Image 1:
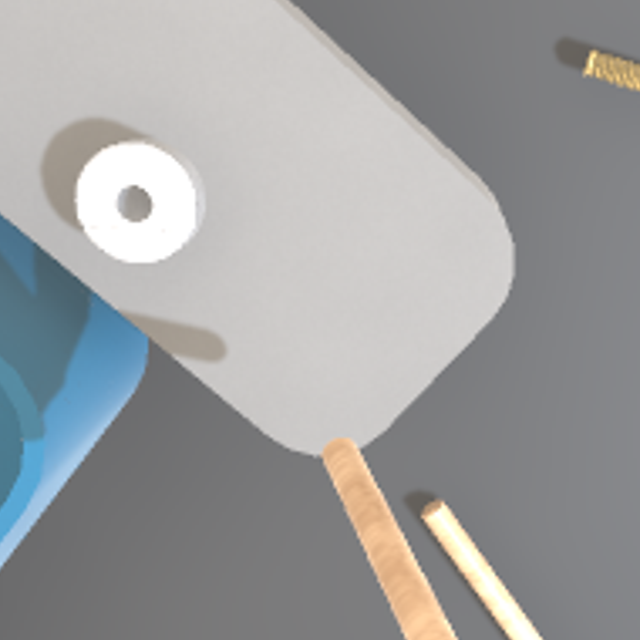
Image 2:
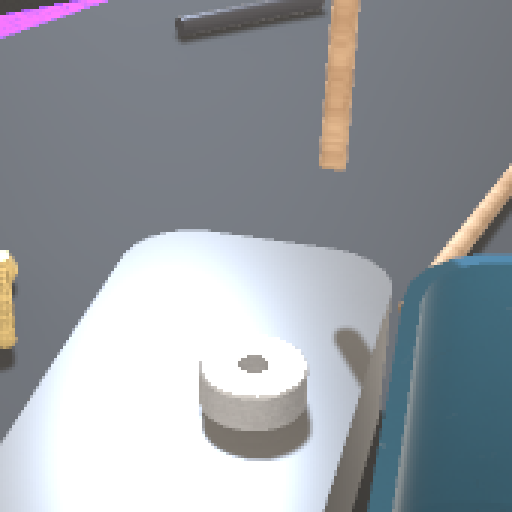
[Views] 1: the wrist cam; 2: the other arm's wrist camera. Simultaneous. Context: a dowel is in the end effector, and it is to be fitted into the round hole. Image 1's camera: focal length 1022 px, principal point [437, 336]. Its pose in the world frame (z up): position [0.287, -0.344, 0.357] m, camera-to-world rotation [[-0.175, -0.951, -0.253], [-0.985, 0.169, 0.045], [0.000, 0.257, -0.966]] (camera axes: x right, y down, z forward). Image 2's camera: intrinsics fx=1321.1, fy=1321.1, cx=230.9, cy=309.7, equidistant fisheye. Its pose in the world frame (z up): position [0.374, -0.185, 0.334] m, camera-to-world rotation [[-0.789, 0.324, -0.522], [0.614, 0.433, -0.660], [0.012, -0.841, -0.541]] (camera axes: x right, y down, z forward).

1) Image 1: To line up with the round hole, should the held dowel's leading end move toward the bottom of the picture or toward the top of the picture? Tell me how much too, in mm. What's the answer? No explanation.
29 mm up
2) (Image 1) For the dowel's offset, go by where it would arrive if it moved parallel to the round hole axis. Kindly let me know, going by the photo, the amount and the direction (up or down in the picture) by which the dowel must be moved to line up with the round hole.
Up, 29 mm
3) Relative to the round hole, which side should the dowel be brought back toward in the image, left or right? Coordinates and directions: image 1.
Left
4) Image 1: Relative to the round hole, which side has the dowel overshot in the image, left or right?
Right
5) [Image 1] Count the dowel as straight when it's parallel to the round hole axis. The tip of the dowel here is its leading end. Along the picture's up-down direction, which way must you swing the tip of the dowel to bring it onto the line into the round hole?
Downward
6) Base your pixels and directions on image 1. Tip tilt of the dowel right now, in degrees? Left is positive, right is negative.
+21°
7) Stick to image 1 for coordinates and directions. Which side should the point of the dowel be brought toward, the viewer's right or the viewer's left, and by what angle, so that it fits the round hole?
The viewer's right, 21°
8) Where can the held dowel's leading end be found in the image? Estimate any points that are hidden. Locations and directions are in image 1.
[338, 449]
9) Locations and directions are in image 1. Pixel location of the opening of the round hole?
[134, 204]
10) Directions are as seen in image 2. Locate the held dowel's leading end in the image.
[332, 169]
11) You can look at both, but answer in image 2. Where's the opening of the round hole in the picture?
[253, 364]
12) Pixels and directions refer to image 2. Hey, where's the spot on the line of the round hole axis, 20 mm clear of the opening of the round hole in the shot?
[256, 241]
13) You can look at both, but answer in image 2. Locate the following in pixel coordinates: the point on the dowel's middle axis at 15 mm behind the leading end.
[340, 76]
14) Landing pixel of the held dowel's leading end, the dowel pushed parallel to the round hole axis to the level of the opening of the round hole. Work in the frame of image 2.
[328, 236]
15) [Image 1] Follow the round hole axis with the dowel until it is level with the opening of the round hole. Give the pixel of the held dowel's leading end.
[346, 416]
